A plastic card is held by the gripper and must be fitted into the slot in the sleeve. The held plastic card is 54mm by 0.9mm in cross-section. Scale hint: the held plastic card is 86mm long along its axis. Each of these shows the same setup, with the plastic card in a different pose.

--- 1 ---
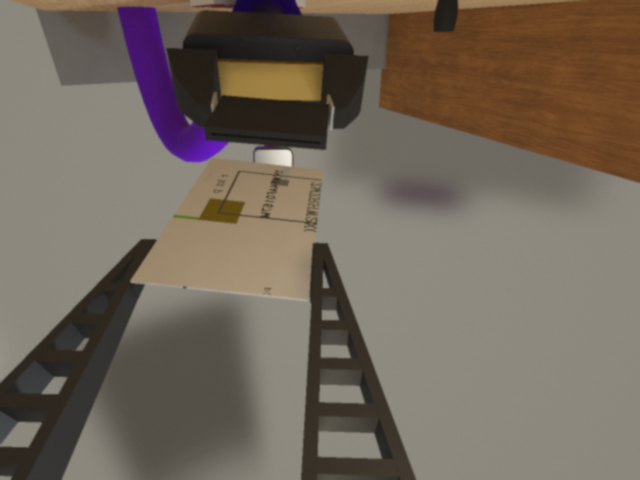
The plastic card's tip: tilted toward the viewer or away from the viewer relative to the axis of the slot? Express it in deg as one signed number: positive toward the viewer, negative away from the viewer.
-4
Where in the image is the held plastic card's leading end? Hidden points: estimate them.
(267, 164)

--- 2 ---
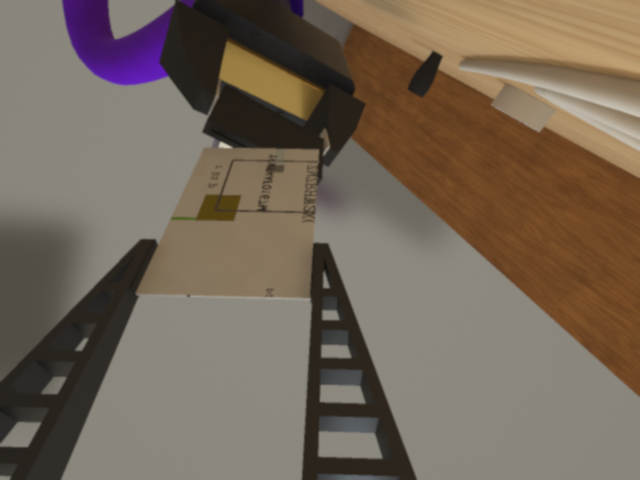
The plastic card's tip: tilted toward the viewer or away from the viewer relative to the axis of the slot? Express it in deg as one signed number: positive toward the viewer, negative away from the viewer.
0
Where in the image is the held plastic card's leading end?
(261, 149)

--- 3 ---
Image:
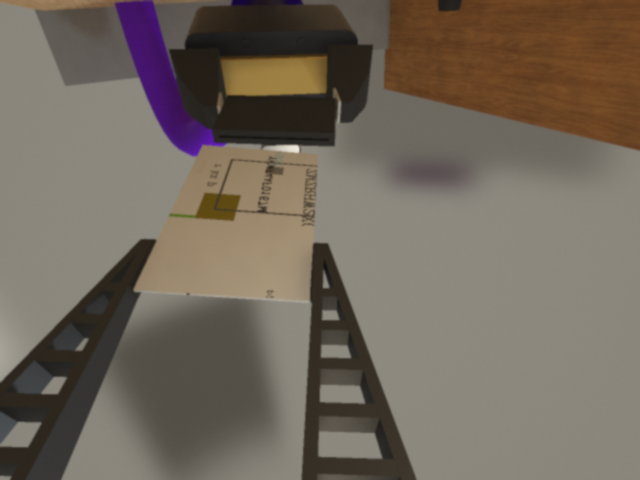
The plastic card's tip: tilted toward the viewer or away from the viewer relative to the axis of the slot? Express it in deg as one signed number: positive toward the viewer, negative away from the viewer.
0
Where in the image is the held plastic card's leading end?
(260, 150)

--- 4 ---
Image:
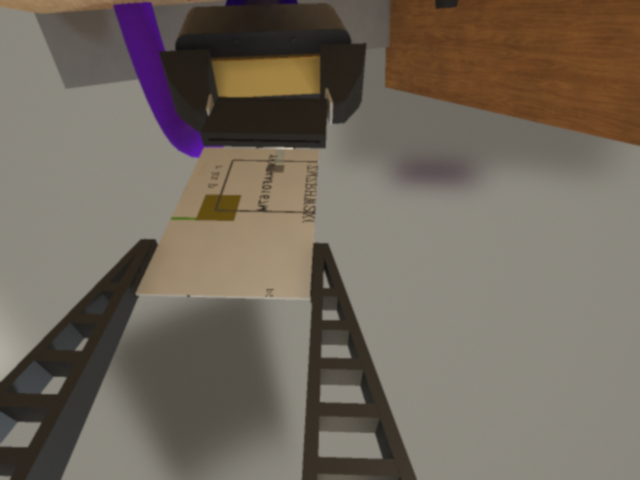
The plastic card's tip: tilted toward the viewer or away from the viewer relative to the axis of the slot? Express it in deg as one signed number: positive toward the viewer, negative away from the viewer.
0
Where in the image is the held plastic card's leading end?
(261, 149)

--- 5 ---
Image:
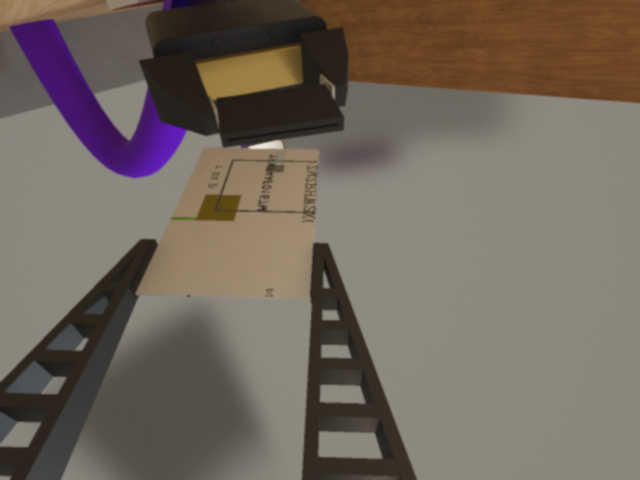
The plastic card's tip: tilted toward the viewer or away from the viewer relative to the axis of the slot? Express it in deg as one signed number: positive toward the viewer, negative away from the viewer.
-3
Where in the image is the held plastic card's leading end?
(261, 149)

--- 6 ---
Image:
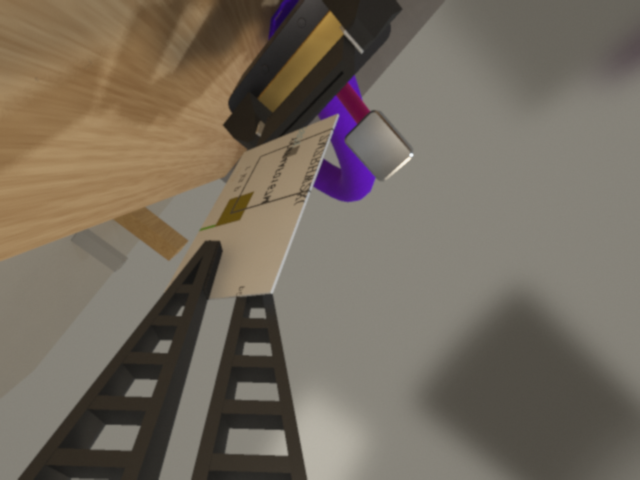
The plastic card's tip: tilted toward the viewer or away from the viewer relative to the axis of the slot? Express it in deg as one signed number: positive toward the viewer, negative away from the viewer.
12
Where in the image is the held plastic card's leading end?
(287, 135)

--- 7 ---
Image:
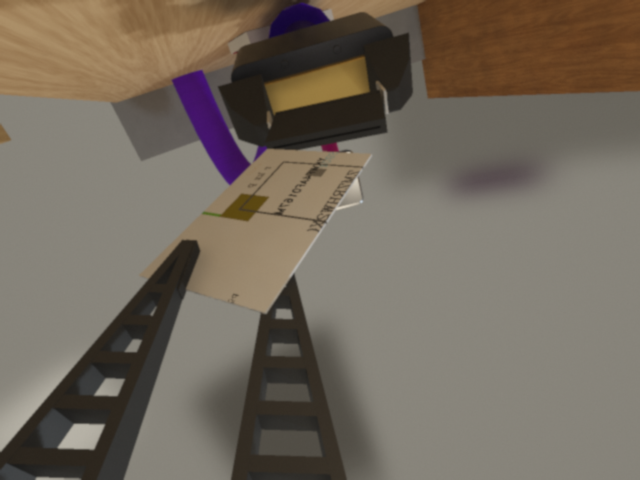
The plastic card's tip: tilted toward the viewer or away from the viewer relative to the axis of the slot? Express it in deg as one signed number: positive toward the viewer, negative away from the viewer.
9
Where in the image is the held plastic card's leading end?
(316, 151)
